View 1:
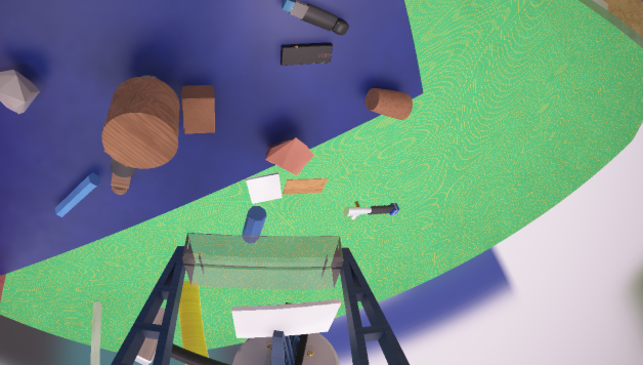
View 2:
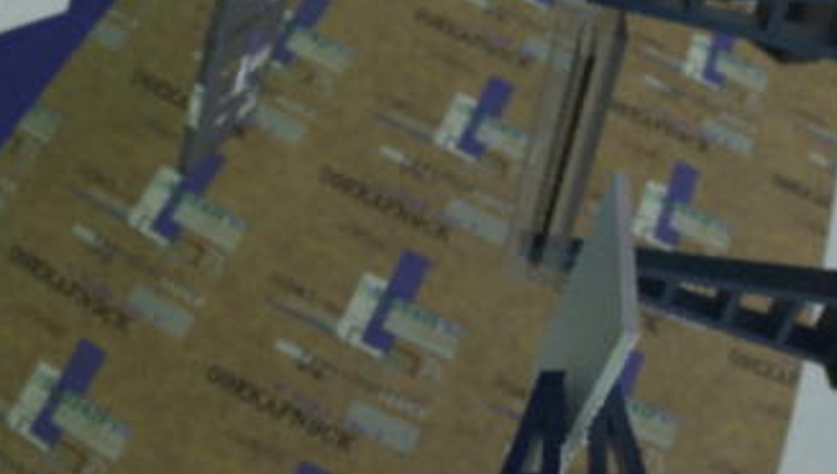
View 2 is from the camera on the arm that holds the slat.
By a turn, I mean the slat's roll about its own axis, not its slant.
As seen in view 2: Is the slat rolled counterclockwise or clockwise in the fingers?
clockwise
